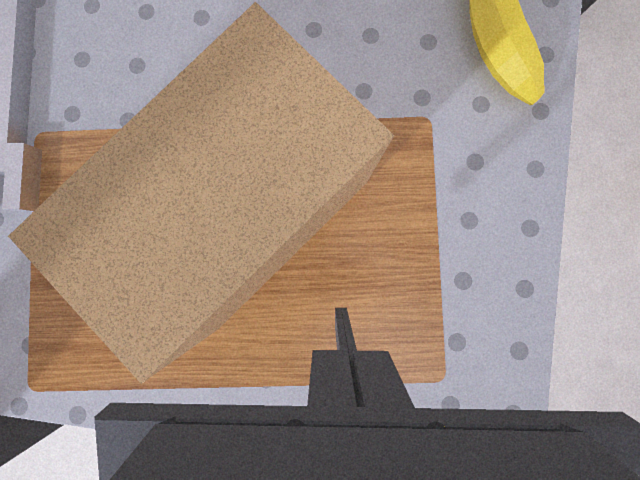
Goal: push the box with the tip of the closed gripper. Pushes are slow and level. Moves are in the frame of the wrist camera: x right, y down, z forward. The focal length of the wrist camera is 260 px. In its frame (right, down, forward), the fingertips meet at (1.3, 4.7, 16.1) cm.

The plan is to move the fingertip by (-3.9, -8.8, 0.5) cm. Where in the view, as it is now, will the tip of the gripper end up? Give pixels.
(279, 176)

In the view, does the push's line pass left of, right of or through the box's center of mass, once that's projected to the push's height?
Right of it

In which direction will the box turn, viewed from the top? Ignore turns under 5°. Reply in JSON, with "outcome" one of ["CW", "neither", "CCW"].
{"outcome": "CCW"}

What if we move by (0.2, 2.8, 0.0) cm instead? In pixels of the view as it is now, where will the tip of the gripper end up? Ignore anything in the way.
(343, 361)

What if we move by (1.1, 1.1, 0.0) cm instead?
(358, 333)

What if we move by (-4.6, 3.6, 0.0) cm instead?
(266, 374)

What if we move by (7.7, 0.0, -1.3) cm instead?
(477, 323)

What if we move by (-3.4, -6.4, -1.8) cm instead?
(281, 209)

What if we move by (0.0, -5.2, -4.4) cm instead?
(348, 229)
